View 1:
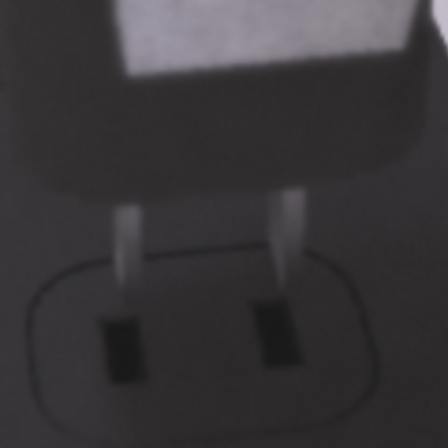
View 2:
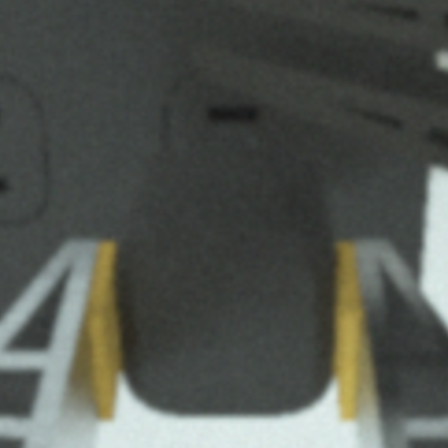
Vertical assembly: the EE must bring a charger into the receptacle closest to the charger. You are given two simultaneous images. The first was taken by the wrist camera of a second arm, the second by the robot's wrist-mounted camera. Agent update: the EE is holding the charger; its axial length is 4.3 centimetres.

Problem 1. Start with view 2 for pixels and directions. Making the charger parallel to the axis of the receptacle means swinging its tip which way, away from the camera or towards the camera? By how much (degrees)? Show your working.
If it were straight, the charger would be seen about 30° from end-on
It's seen about 30° from end-on
Its rear end leans 30 - 30 = 0°
So: 0°
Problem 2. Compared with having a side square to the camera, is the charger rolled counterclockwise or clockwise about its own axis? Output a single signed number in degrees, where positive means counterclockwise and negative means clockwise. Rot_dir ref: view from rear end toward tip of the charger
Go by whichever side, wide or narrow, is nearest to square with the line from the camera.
3
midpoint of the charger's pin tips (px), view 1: (207, 274)
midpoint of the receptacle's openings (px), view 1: (199, 340)
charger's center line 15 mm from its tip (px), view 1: (204, 125)
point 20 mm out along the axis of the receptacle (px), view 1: (195, 147)
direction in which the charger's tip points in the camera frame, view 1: [0.05, 0.83, 0.55]
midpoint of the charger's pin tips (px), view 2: (233, 168)
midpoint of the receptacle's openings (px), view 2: (233, 150)
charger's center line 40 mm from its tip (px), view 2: (227, 325)
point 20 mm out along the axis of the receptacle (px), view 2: (231, 217)
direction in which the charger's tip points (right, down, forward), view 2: [0.02, -0.49, 0.87]
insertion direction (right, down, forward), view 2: [0.02, -0.49, 0.87]
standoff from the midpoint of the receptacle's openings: 7.1 mm
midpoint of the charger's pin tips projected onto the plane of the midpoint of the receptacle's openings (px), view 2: (233, 146)
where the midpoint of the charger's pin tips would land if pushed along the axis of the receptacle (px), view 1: (208, 339)
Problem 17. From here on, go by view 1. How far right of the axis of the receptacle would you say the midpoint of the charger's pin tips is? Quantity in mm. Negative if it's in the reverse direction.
0.8
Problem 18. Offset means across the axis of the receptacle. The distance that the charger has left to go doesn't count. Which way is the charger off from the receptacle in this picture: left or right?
right
